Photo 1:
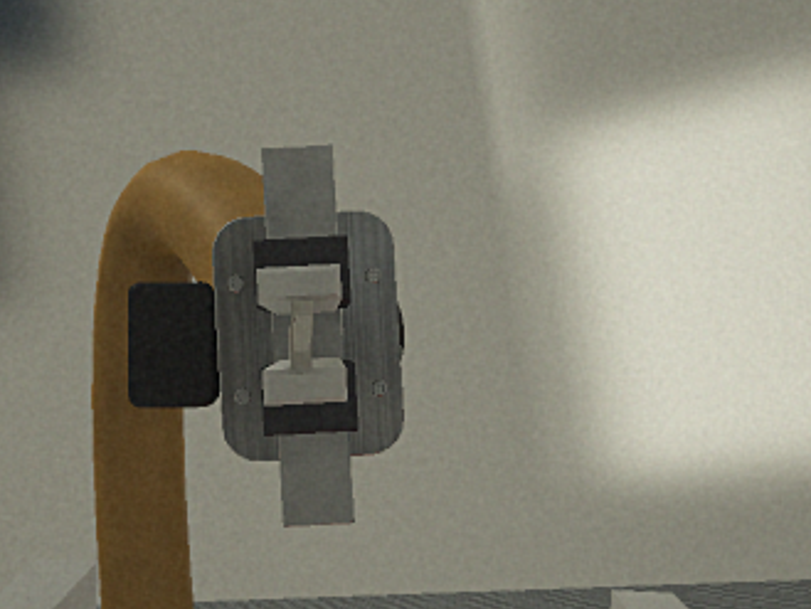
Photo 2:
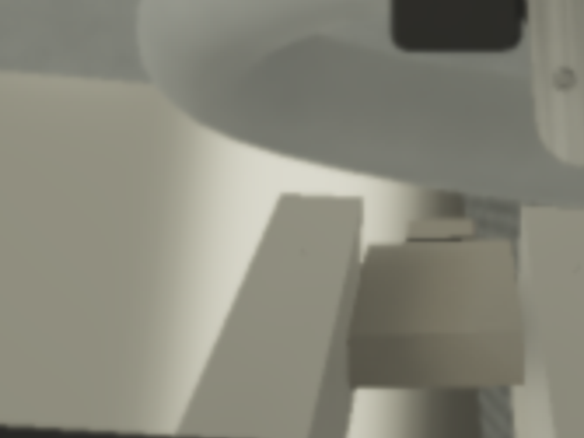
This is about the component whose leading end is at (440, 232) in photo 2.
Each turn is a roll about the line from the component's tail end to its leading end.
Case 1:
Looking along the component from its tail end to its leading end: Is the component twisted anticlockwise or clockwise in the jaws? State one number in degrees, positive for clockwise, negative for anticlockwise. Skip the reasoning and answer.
-5
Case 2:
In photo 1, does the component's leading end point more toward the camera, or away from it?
toward
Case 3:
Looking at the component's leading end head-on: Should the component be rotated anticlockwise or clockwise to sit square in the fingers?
anticlockwise
